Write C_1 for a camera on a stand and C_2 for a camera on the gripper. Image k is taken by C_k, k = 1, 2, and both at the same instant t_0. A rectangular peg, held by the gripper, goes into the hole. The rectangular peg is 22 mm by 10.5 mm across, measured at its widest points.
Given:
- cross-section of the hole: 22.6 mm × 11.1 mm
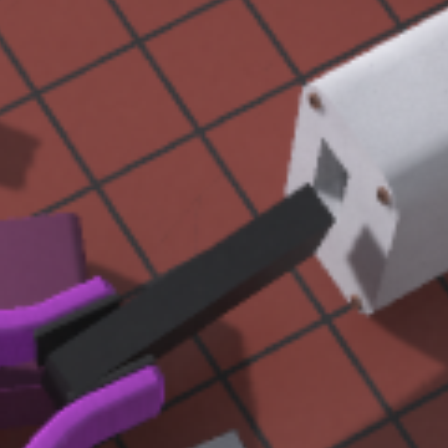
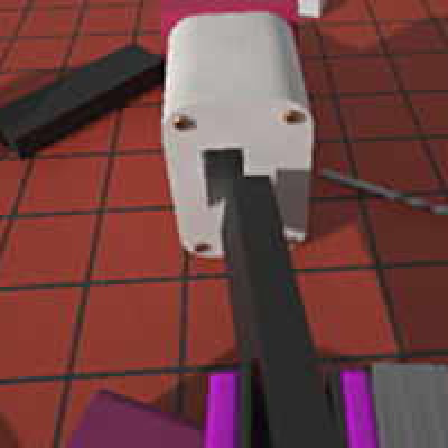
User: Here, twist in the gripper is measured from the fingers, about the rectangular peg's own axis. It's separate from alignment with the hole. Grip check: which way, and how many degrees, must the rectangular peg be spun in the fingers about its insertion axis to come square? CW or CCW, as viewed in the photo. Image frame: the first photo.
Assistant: CCW 11°
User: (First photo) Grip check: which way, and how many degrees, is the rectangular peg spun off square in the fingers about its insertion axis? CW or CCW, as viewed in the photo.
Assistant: CW 11°
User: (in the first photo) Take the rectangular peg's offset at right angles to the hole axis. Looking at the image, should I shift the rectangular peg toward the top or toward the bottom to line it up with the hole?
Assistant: Shift it toward the top of the image.
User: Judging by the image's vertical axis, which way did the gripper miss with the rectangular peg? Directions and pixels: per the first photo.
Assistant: Down
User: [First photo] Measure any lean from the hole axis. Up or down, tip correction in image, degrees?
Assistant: Down 5°
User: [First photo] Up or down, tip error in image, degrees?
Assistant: Up 5°
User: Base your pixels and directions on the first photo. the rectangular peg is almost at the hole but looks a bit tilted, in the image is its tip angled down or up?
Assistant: its tip is angled up.
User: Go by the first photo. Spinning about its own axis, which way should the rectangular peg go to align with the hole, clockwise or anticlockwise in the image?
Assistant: It should go anticlockwise.
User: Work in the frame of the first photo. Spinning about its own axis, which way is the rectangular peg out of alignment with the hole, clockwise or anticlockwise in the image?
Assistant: It's out clockwise.
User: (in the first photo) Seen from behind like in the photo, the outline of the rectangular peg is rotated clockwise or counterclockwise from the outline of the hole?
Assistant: clockwise
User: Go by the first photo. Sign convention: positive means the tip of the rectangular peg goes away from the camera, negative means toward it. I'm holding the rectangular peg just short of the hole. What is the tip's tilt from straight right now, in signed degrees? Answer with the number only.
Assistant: 2
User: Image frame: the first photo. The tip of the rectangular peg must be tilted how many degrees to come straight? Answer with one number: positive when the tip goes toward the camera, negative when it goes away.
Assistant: +2°
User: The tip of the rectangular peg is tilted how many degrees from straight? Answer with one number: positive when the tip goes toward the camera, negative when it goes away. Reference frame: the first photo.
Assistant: -2°
